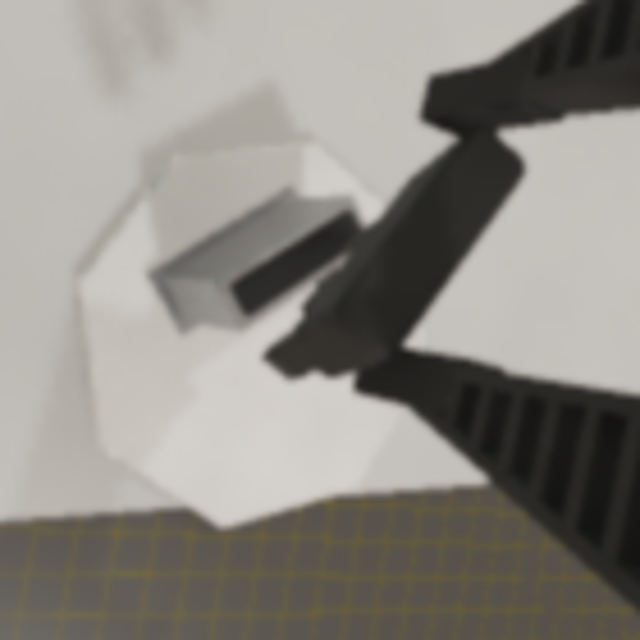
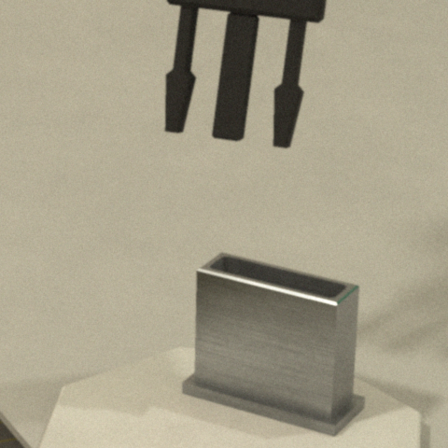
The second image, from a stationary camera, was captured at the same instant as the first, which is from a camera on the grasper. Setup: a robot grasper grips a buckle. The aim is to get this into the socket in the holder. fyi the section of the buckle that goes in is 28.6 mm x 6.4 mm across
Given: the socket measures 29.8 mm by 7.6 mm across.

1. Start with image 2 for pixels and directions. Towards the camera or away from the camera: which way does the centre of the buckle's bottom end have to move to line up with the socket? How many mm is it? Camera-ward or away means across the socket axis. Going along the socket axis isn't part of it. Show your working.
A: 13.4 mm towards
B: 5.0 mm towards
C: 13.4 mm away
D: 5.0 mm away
Image 2: tip at (227, 139), socket at (277, 276)
Image 1: tip at (322, 308), socket at (299, 261)
Let g be the gap along the axis, d the offset away from image 2's camera, and s the offset to the right in image 2
s ≈ -11.4 mm
In image 2 it looks 28.2 mm out along the axis: 0.91 g + 0.42 d + 0.01 s = 28.2
In image 1 it looks 4.0 mm out along the axis: 0.45 g - 0.77 d + 0.45 s = 4.0
Solving: g = 28.8 mm, d = 5.0 mm
So: B

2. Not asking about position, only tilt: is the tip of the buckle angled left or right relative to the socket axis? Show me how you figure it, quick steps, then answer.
Tip at (227, 139)
20 mm back along its center line: (240, 43)
If it were straight, that would be at (230, 47)
The difference has a component of 9.5 px right
At about 4.88 px/mm, that's 9.5 / 4.88 = 1.9 mm
Its tail end leans asin(1.9 / 20) = 5° that way, so its tip points left
So: left

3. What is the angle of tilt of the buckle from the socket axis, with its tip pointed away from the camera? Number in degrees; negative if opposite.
-17

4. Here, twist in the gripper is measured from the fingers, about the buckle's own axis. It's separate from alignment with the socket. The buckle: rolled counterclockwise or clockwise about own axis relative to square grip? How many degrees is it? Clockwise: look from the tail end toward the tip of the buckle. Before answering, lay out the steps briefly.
Across its tip, its midline runs from (167, 131) to (288, 147)
Square in the fingers, that would run from (167, 132) to (286, 145)
So it's rolled about 25° clockwise
So: clockwise, 25°

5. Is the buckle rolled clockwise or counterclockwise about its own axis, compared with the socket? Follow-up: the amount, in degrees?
counterclockwise, 17°
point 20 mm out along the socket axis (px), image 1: (352, 263)
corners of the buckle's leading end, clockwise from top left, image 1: (353, 236), (383, 261), (290, 383), (258, 357)
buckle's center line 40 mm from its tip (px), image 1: (412, 250)
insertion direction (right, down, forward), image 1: [-0.54, 0.01, 0.84]
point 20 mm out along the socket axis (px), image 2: (280, 189)
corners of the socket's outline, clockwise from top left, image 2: (207, 267), (224, 255), (349, 285), (333, 299)
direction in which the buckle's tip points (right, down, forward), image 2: [-0.12, 0.98, 0.14]
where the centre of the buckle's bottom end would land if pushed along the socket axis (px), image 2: (224, 265)
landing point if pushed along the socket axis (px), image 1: (248, 299)

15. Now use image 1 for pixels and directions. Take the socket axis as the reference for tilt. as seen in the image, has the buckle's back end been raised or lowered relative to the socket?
it's been raised.

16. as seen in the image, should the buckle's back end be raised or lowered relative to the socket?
it should be lowered.

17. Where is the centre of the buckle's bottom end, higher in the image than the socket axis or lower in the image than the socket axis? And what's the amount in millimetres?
lower, 7.7 mm
